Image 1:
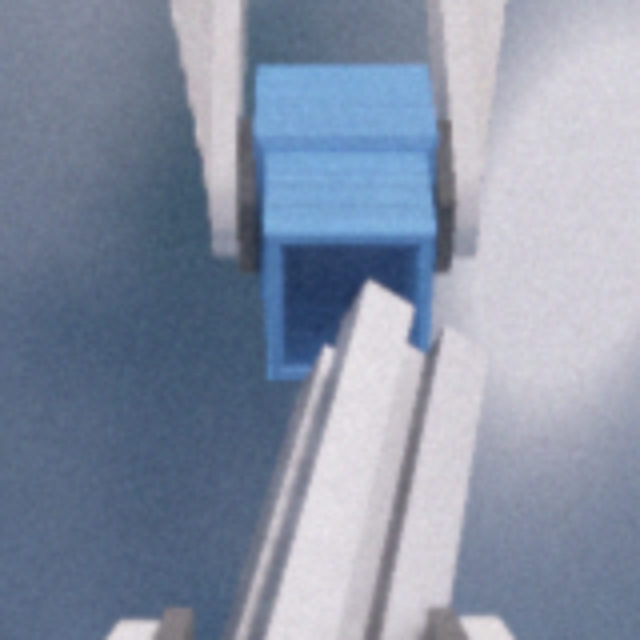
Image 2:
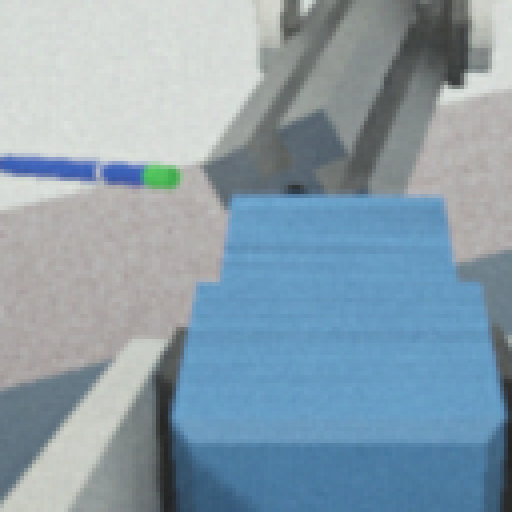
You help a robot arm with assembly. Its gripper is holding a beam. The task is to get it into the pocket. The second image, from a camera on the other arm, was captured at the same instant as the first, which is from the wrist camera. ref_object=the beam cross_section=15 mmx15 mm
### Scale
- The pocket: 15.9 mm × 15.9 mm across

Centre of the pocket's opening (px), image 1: (349, 310)
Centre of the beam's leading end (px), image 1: (394, 367)
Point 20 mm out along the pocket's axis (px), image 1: (353, 405)
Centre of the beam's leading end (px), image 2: (295, 200)
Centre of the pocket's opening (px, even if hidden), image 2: (338, 290)
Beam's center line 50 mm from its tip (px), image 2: (369, 56)
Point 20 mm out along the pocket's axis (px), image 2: (338, 209)
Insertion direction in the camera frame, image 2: [0.00, 0.51, -0.86]
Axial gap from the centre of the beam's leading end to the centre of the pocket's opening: 16.5 mm
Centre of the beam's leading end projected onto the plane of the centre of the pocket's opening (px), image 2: (291, 266)
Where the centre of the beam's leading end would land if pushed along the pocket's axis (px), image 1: (387, 291)
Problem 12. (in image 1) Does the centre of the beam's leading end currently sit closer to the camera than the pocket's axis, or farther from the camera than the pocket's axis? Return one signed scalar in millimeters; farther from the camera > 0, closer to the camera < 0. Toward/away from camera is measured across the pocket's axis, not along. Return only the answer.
-2.2
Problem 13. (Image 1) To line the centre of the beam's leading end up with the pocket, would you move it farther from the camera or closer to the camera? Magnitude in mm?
Farther, 2.2 mm
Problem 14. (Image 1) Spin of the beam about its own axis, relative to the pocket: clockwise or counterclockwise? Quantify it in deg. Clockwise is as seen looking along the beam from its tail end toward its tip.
Clockwise, 28.5°
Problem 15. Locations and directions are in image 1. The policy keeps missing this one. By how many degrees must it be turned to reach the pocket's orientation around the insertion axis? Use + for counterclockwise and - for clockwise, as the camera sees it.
28.5°
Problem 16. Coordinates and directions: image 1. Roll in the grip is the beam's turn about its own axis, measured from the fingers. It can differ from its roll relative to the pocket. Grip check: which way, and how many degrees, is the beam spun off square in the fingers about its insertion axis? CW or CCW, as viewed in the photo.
CW 28.6°
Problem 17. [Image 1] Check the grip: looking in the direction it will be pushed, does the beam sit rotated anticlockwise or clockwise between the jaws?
It sits rotated clockwise between the jaws.
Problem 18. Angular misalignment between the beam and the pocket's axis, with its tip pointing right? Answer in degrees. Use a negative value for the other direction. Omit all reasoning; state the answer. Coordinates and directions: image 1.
9.9
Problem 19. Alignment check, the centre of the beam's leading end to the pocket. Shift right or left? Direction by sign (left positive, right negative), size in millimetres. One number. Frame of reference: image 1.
4.6
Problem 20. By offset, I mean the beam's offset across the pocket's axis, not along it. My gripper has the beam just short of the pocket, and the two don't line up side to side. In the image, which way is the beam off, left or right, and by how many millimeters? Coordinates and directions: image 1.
Right, 4.6 mm
